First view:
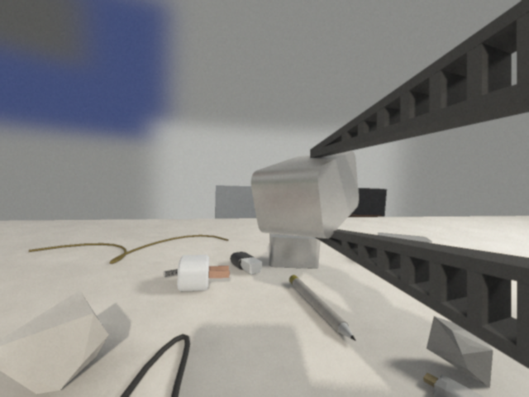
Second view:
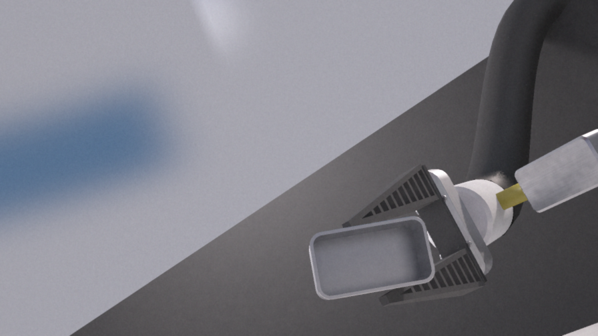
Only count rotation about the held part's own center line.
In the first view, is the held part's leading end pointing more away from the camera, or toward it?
Away
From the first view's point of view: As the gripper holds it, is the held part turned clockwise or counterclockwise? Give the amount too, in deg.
16 deg counterclockwise
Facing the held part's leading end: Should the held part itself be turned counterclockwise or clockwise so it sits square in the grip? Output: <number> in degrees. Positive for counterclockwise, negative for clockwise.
16
